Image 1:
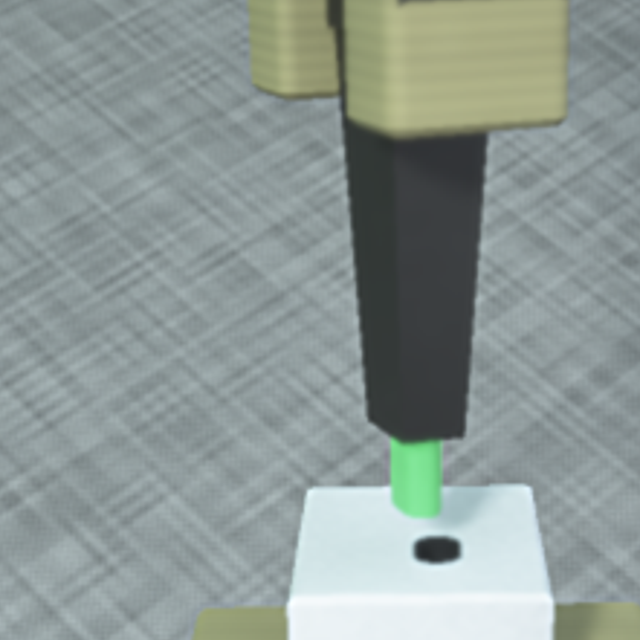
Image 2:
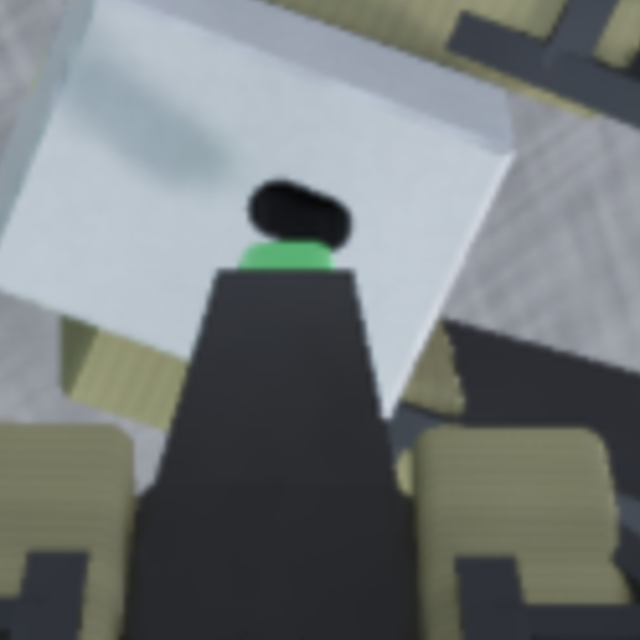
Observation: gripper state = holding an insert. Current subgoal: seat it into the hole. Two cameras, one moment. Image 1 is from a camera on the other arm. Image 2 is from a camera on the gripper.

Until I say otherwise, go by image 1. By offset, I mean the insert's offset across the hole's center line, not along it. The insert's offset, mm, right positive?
-1.4 mm
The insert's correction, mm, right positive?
1.4 mm
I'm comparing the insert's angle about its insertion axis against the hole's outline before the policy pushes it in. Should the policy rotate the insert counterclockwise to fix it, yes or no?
No.
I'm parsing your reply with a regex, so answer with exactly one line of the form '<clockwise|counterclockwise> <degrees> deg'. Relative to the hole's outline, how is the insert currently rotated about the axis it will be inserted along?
counterclockwise 22 deg
